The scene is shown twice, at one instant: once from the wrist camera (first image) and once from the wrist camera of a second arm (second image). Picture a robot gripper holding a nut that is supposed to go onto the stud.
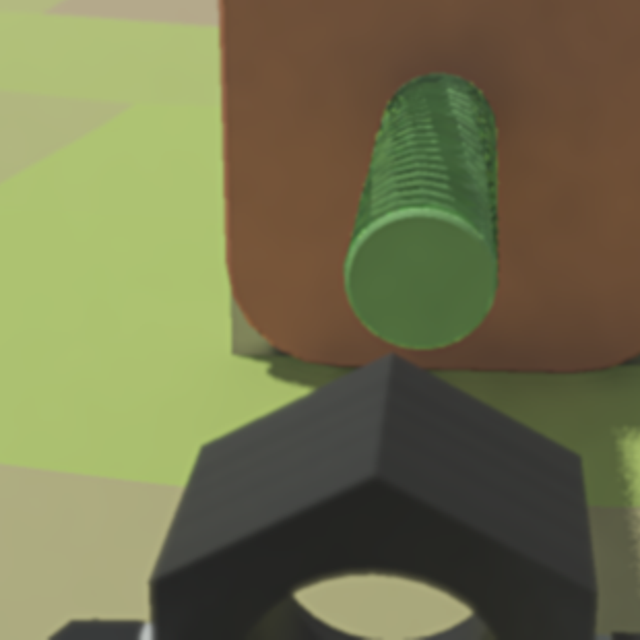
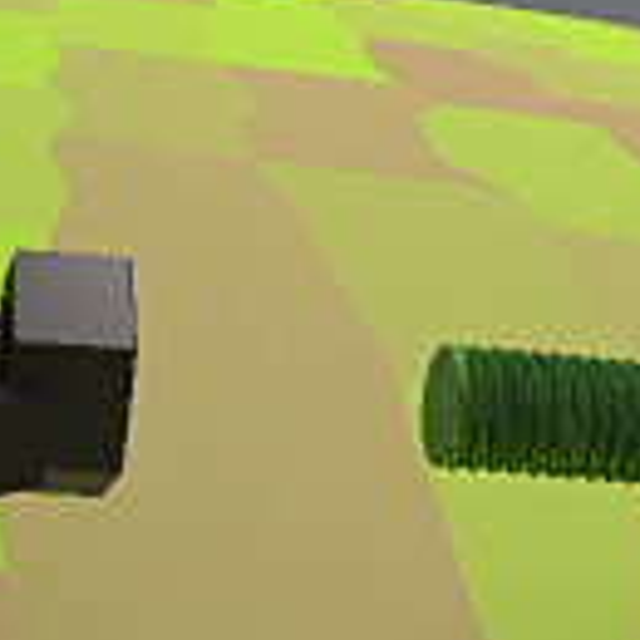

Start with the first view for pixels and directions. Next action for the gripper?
It's lined up and straight, so push it straight on.
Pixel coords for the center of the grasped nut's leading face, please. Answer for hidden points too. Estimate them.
(390, 540)
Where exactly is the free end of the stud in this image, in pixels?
(420, 282)
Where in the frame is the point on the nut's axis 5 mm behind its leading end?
(382, 609)
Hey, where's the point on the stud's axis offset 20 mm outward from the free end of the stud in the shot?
(402, 436)
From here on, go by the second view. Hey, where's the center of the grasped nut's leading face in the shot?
(117, 379)
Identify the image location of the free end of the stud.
(438, 405)
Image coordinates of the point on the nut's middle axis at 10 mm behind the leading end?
(5, 371)
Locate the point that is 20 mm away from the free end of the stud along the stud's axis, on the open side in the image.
(223, 388)
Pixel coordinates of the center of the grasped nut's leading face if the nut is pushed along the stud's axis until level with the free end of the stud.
(438, 404)
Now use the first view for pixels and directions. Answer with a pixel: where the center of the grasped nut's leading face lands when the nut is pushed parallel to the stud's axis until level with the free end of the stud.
(421, 281)
